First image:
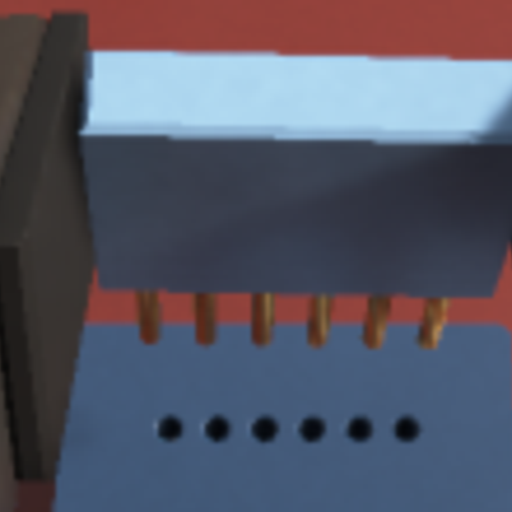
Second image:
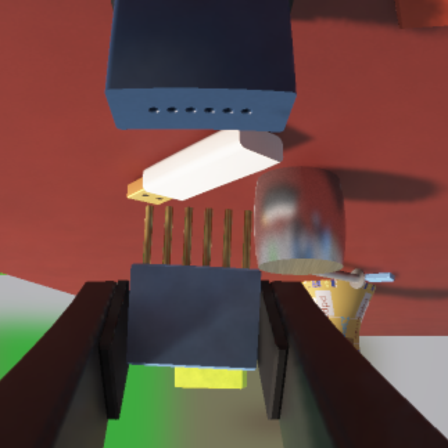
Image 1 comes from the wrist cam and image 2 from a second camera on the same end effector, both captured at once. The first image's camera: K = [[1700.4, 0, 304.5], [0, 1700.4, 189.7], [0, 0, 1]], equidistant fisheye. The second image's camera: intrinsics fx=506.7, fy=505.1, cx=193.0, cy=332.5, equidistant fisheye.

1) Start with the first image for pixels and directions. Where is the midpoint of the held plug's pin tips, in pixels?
(289, 337)
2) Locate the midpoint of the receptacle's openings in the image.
(287, 428)
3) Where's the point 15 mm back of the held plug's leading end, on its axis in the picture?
(305, 170)
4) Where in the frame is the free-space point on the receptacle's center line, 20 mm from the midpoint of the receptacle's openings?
(290, 293)
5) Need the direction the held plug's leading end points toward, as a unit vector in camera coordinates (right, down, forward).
[-0.05, 0.50, 0.87]
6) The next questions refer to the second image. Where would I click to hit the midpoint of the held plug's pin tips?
(199, 208)
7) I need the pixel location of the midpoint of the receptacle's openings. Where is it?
(200, 110)
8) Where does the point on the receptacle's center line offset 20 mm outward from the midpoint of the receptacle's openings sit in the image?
(198, 249)
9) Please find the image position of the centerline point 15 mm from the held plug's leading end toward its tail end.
(193, 324)
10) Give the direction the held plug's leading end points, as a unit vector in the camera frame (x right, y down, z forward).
[0.05, -1.00, -0.03]
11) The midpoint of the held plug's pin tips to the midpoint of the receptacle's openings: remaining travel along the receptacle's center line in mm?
14.5 mm
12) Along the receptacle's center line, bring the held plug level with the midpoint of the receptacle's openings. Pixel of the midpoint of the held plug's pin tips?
(200, 110)
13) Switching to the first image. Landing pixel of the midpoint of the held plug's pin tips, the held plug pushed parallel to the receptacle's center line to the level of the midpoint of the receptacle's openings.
(287, 429)
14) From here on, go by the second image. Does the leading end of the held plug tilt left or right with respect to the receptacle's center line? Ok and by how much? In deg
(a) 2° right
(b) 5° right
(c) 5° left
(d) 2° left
a
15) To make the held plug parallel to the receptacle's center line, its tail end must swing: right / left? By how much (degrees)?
2° right
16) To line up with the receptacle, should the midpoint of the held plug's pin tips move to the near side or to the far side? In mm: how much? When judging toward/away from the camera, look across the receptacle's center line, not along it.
0.0 mm
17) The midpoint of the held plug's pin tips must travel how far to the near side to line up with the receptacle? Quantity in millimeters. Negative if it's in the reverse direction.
0.0
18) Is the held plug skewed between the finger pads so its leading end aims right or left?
right
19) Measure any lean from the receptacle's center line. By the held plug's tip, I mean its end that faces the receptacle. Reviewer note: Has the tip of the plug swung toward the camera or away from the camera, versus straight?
The tip has swung 5° toward the camera.
